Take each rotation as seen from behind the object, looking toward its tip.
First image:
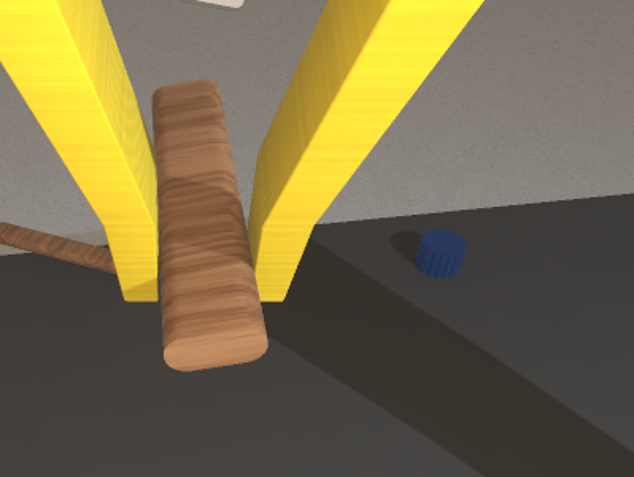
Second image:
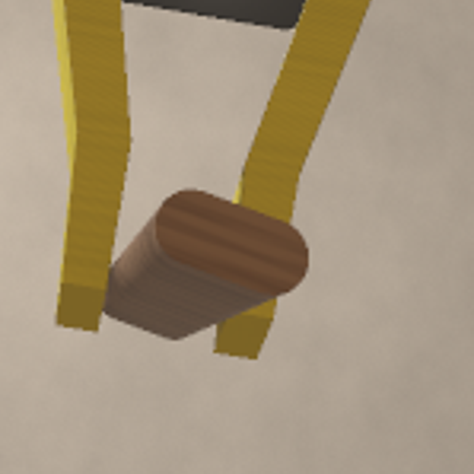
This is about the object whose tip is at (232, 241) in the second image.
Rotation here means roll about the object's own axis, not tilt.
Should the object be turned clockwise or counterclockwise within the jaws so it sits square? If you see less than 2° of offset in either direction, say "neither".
clockwise
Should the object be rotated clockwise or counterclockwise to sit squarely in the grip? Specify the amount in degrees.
clockwise, 10°
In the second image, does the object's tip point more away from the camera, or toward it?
toward
